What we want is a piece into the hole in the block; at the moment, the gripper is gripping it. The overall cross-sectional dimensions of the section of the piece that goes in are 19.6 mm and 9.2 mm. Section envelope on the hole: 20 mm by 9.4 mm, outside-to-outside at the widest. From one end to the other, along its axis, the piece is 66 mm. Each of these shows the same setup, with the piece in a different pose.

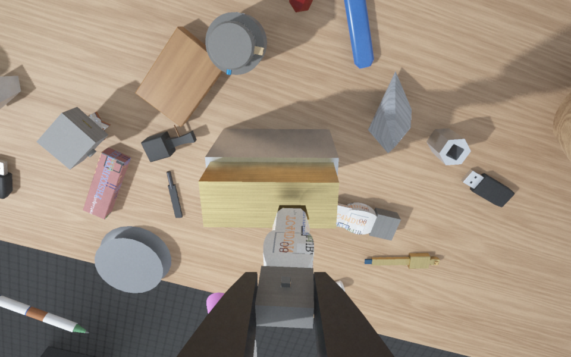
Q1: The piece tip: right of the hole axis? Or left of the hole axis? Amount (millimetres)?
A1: 0 mm
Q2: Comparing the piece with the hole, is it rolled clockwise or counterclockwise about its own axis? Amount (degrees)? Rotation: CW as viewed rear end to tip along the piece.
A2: clockwise, 0.4°
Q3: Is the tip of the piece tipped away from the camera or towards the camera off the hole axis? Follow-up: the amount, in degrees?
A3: towards, 6.5°
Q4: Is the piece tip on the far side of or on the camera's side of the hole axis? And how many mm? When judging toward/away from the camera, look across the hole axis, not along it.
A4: camera's side, 6 mm
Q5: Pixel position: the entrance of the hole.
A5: (292, 212)

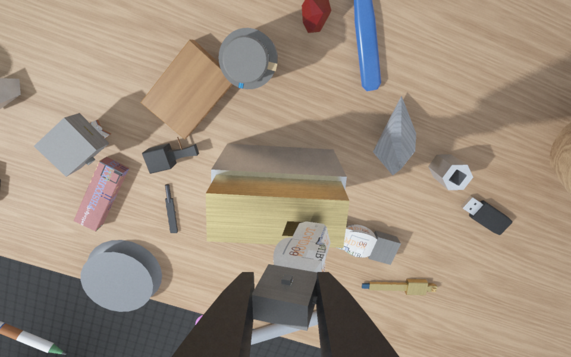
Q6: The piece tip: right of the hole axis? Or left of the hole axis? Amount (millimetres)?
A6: right, 8 mm
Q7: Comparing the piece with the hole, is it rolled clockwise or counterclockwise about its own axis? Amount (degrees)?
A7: counterclockwise, 3.3°
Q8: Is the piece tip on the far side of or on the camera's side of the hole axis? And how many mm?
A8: camera's side, 3 mm
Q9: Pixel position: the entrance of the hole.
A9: (299, 229)

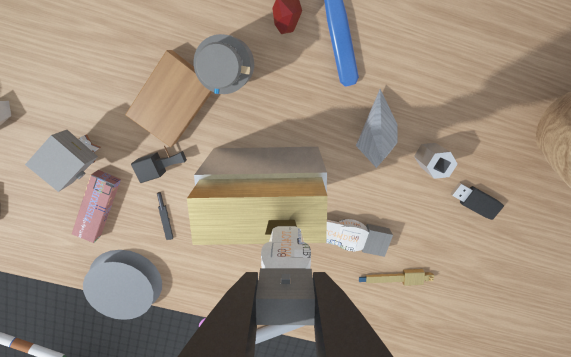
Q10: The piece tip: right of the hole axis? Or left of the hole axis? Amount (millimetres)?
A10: right, 3 mm
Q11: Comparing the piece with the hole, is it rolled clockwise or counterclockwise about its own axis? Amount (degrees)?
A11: clockwise, 1.1°
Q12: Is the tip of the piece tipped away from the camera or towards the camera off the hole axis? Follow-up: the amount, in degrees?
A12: away, 2.0°
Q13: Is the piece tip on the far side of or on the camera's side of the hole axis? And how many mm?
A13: camera's side, 1 mm
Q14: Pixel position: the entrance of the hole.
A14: (281, 227)

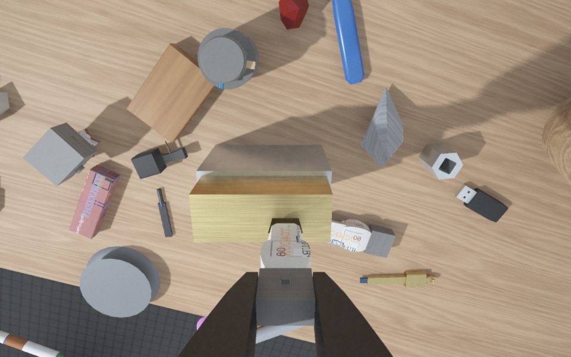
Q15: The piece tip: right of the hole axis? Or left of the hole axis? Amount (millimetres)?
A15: 0 mm
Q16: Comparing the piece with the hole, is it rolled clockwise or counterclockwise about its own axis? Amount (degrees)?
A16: 0.0°
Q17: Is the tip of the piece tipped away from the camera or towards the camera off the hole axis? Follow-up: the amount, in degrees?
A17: 0.0°
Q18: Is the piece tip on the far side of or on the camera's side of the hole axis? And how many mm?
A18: 0 mm
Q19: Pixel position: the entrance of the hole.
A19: (285, 225)

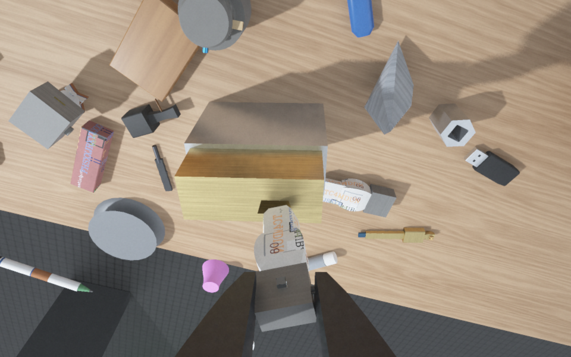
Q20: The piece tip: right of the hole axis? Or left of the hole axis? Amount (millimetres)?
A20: right, 2 mm
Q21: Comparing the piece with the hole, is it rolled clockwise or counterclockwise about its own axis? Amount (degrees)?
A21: counterclockwise, 11.0°
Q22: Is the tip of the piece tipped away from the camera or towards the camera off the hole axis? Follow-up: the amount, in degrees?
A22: away, 3.0°
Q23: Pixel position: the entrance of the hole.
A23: (275, 207)

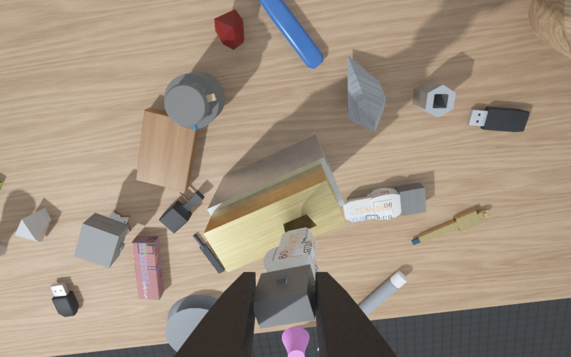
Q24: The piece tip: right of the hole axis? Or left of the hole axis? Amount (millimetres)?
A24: 0 mm
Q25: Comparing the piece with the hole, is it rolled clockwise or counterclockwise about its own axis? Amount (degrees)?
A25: clockwise, 8.7°
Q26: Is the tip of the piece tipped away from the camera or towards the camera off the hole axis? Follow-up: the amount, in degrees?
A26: away, 4.1°
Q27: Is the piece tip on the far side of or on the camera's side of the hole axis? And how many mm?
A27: 0 mm
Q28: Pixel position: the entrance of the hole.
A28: (298, 225)

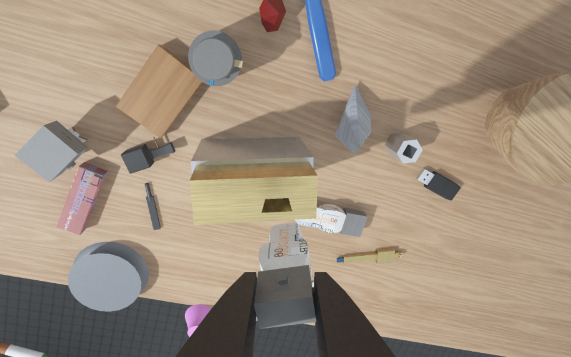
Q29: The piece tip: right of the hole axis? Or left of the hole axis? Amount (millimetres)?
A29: right, 2 mm
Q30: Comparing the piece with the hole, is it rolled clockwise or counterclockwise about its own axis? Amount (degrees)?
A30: counterclockwise, 8.8°
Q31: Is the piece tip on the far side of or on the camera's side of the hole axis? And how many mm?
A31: far side, 1 mm
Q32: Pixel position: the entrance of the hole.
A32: (276, 205)

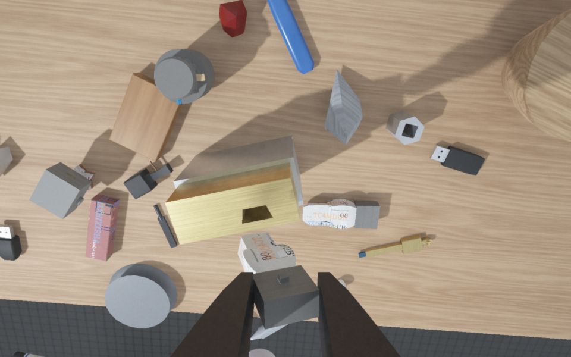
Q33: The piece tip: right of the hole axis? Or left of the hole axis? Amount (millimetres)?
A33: right, 1 mm
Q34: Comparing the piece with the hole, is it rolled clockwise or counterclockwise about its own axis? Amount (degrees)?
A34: clockwise, 11.8°
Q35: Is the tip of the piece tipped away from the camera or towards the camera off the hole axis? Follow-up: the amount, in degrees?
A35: away, 8.8°
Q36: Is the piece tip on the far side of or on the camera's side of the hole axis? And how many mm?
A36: far side, 2 mm
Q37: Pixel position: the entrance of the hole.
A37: (255, 214)
